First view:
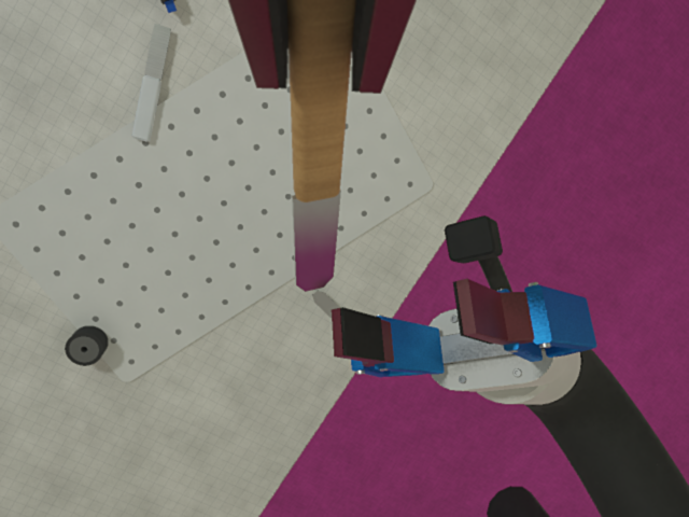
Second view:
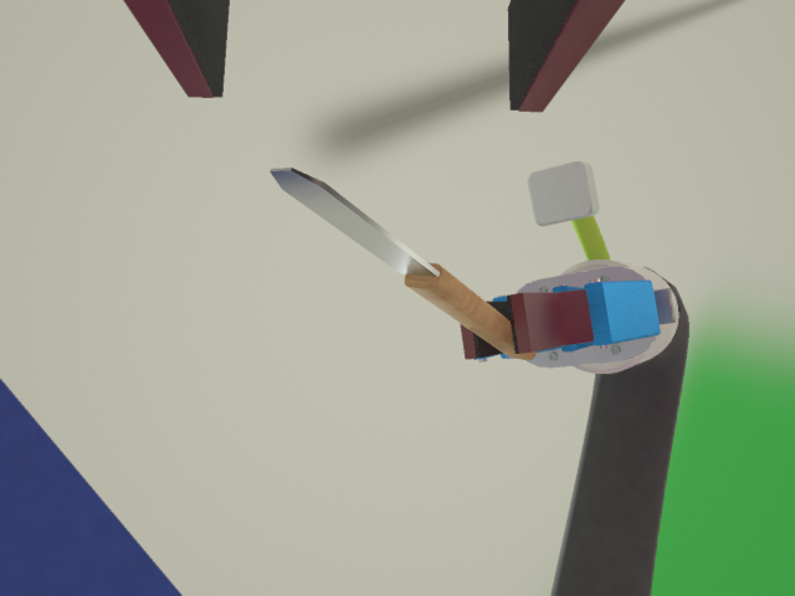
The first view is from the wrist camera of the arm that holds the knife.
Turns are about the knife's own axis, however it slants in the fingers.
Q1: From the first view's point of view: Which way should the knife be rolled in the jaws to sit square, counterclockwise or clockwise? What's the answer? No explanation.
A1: Clockwise
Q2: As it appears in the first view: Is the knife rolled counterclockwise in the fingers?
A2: Yes
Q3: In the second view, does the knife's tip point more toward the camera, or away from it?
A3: Toward
